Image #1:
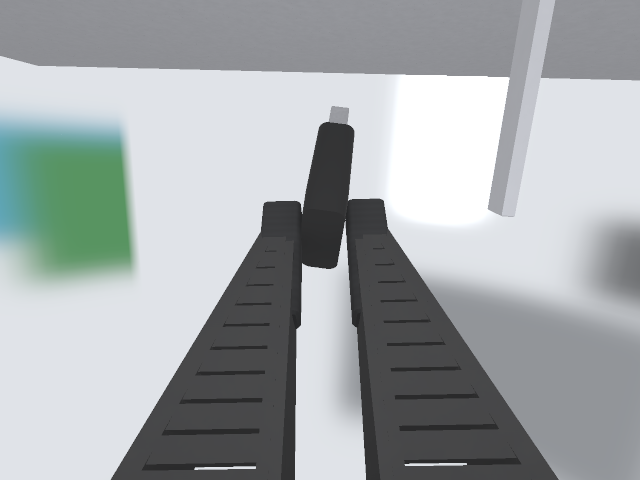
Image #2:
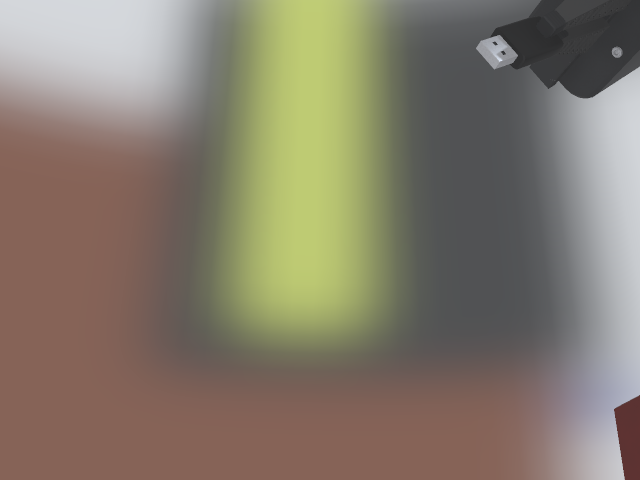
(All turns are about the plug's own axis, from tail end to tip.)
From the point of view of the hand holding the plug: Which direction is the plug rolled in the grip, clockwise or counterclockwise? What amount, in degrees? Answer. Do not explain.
Clockwise, 5°
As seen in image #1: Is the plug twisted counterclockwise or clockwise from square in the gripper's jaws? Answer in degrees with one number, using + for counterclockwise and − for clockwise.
-5
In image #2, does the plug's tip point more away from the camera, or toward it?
Toward
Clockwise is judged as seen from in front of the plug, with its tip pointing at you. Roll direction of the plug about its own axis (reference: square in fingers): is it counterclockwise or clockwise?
Counterclockwise
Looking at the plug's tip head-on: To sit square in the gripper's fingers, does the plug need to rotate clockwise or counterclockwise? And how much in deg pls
Clockwise, 5°
